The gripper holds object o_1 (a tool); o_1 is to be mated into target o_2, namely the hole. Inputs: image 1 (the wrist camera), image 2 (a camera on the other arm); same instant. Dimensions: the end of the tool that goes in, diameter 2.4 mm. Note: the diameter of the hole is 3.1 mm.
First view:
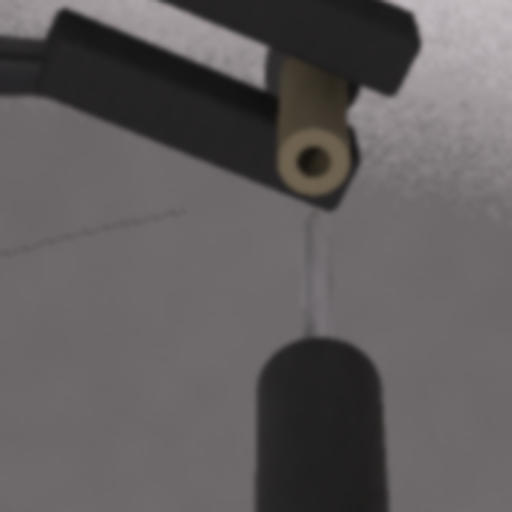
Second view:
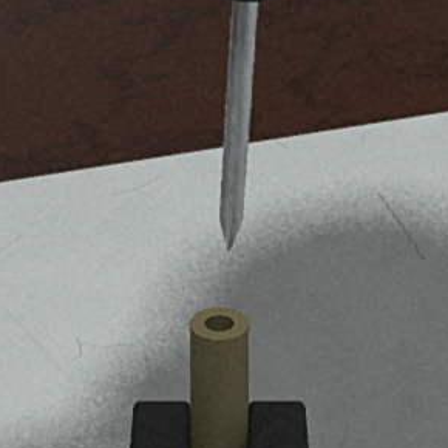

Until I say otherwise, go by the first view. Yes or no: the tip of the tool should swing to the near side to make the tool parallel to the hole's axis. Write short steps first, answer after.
Tip at (314, 212)
30 mm back along its center line: (319, 392)
If it were straight, that would be at (315, 369)
The difference has a component of 23.1 px to the far side
At about 11.8 px/mm, that's 23.1 / 11.8 = 2.0 mm
Its back end leans asin(2.0 / 30) = 4° that way, so its tip points to the near side
Final answer: No

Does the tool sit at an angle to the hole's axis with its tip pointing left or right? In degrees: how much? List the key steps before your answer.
Tip at (314, 212)
30 mm back along its center line: (319, 392)
If it were straight, that would be at (315, 369)
The difference has a component of 4.0 px right
At about 13.26 px/mm, that's 4.0 / 13.26 = 0.3 mm
Its back end leans asin(0.3 / 30) = 1° that way, so its tip points left
Final answer: 1 degree left

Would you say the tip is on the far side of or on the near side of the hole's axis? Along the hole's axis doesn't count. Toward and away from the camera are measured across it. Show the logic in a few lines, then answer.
The first view: tip at (314, 212), hole at (313, 162)
The second view: tip at (228, 250), hole at (219, 323)
Let g be the gap along the axis, d the offset away from the first view's camera, and s the offset to the right in the first view
s ≈ 0.1 mm
In the first view it looks 4.3 mm out along the axis: 0.38 g + 0.92 d = 4.3
In the second view it looks 7.4 mm out along the axis: 0.84 g + 0.24 d + 0.49 s = 7.4
Solving: g = 8.4 mm, d = 1.2 mm
Final answer: Far side
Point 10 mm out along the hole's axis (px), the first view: (313, 207)
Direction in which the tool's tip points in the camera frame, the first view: [-0.02, -0.48, 0.88]
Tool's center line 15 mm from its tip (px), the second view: (237, 115)
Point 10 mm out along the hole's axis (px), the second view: (219, 240)
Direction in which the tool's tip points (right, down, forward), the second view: [-0.05, 0.89, 0.45]
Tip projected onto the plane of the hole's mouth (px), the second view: (228, 320)
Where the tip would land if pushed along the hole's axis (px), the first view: (314, 173)

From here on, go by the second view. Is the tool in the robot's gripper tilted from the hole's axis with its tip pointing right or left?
Left

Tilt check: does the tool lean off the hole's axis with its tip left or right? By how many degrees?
3 degrees left
